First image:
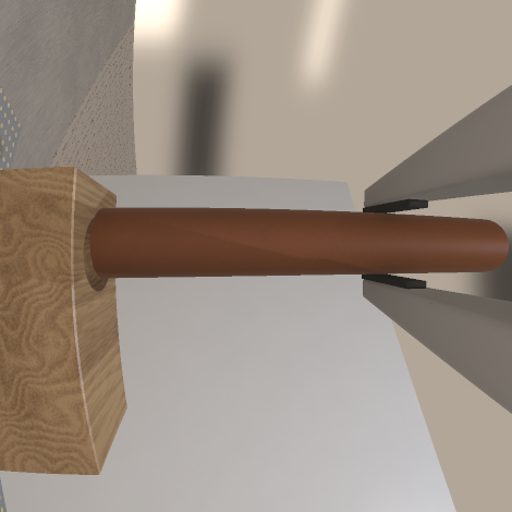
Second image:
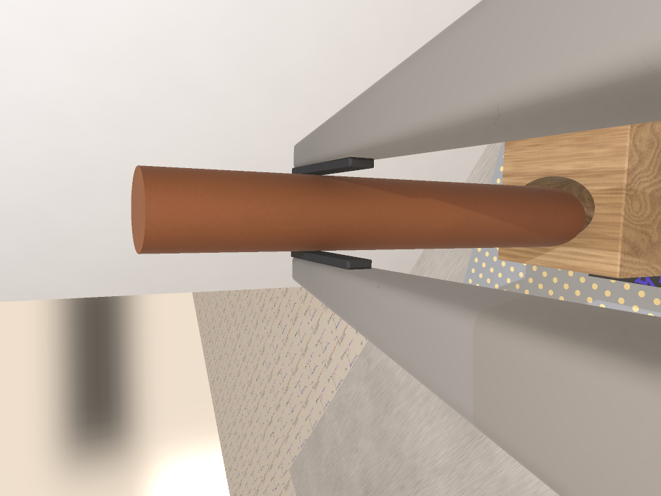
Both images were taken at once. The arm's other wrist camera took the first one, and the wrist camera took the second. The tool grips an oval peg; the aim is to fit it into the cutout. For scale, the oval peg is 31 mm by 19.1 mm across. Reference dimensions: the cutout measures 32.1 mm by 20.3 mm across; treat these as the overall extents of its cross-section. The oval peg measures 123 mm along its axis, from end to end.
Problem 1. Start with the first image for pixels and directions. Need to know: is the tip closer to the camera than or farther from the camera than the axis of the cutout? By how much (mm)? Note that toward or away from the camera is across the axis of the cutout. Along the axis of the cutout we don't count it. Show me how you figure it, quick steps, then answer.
The first image: tip at (104, 243), cutout at (99, 253)
The second image: tip at (543, 217), cutout at (550, 208)
Let g be the gap along the axis, d the offset away from the first image's camera, and s the offset downward in the first image
s ≈ -2.9 mm
In the first image it looks 1.5 mm out along the axis: 0.97 g + 0.25 d = 1.5
In the second image it looks 1.8 mm out along the axis: 0.66 g + 0.75 d + 0.01 s = 1.8
Solving: g = 1.2 mm, d = 1.4 mm
=> 1.4 mm farther
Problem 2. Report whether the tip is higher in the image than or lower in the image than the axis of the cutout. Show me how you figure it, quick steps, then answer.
Tip at (104, 243), cutout at (99, 253)
Gap along the axis ≈ 1.1 mm
Pushed straight in, it lands at (100, 243)
Its miss has a component of 10.5 px up in the image
Scale that way ≈ 3.68 px/mm
Offset = 10.5 / 3.68 = 2.9 mm
=> Higher
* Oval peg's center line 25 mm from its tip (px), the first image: (189, 242)
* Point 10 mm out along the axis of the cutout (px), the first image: (132, 253)
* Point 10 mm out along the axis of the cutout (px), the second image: (527, 207)
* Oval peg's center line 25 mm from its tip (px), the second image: (483, 216)
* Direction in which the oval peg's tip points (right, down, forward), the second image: [0.90, -0.01, 0.44]
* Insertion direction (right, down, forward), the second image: [0.90, -0.01, 0.44]
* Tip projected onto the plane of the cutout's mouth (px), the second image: (545, 217)
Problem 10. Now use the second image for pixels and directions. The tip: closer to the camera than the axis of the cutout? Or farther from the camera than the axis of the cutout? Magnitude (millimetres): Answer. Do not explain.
1.4 mm farther
